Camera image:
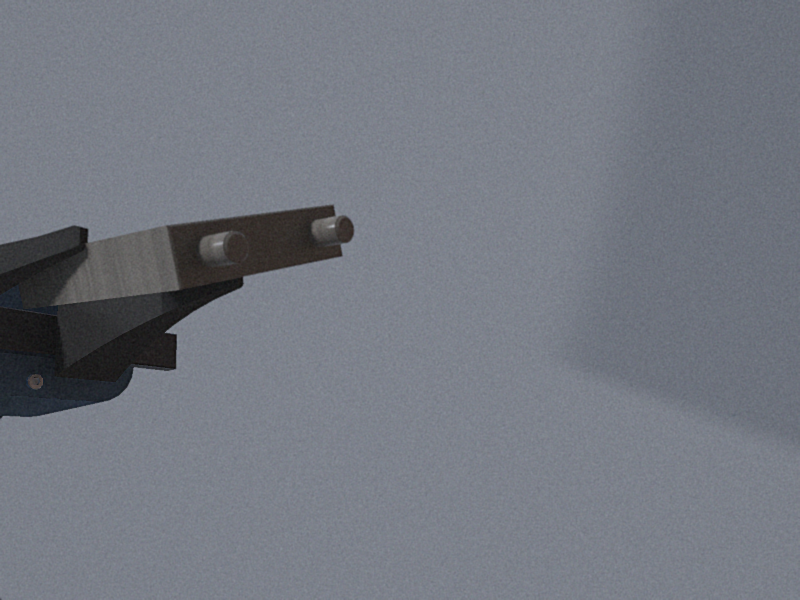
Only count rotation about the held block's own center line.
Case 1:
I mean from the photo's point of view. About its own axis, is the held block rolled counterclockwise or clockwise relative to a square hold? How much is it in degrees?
20° counterclockwise
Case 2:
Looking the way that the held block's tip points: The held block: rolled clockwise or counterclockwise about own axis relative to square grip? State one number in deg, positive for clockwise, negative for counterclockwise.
20
